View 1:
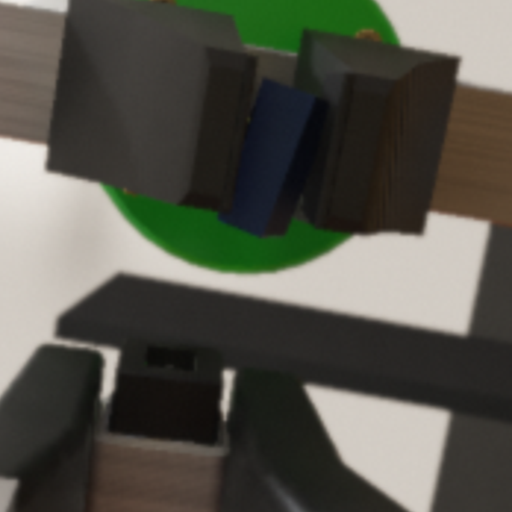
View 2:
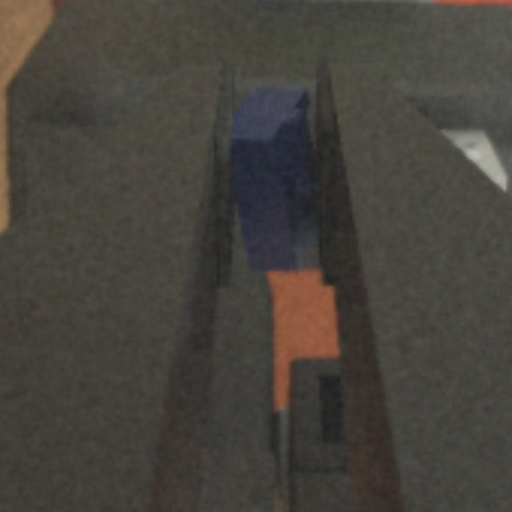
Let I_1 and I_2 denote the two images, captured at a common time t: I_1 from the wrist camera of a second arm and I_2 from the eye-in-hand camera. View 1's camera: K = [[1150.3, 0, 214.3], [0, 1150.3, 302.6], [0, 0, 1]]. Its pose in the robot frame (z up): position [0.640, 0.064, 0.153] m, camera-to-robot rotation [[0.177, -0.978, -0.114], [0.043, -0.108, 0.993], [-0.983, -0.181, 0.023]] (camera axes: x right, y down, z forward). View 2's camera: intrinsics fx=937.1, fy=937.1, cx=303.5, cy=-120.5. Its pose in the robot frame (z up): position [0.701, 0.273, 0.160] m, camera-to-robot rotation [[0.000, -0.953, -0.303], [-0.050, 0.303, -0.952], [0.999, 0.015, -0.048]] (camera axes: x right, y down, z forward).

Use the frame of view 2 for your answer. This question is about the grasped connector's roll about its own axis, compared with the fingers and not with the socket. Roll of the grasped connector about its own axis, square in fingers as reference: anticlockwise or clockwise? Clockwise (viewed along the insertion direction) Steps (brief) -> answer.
Across its tip, its midline runs from [266, 244] to [314, 247]
Square in the fingers, that would run from [264, 250] to [315, 241]
So it's rolled about 22° clockwise
Answer: clockwise
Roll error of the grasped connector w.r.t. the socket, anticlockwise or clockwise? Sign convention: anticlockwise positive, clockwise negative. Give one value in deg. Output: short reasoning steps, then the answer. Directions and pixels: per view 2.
Across its tip, its midline runs from [266, 244] to [314, 247]
Matched to the socket, that would run from [264, 250] to [315, 241]
So it's rolled about 22° clockwise
Answer: -22
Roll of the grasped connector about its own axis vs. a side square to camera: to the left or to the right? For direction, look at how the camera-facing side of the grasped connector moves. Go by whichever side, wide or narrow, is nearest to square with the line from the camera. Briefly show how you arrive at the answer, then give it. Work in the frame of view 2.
Across its tip, its midline runs from [266, 244] to [314, 247]
Square to the camera, that would run from [264, 252] to [315, 239]
So it's rolled about 28° to the left
Answer: left
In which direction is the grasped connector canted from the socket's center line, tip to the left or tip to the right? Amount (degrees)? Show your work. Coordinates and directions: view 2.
Tip at [290, 245]
10 mm back along its center line: [273, 162]
If it were straight, that would be at [294, 160]
The difference has a component of 20.8 px to the left
At about 9.62 px/mm, that's 20.8 / 9.62 = 2.2 mm
Its tail end leans asin(2.2 / 10) = 13° that way, so its tip points to the right
Answer: right, 13°
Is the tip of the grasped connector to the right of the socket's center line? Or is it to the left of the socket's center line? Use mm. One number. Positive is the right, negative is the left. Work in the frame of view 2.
-7.1
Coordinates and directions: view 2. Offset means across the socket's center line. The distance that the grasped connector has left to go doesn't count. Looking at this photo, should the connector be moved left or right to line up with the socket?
It should be moved right.
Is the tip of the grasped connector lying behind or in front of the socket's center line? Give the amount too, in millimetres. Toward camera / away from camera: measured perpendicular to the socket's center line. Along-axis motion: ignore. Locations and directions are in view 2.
behind, 3.4 mm
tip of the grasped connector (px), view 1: [251, 229]
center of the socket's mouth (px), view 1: [171, 358]
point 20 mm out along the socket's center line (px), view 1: [193, 186]
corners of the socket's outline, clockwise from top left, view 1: [147, 345], [196, 351], [196, 371], [144, 365]
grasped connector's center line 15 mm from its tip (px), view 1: [300, 98]
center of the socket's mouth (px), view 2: [347, 408]
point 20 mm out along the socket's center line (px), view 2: [358, 241]
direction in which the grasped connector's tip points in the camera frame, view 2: [0.17, 0.96, 0.23]
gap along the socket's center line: 16.6 mm
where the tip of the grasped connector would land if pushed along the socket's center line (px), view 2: [284, 379]
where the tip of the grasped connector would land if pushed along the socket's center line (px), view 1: [230, 374]
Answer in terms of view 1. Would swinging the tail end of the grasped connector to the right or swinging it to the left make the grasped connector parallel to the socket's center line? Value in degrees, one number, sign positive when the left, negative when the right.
+13
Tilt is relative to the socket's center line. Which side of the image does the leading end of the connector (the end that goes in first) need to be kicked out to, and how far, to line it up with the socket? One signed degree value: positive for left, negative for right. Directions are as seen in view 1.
-13°
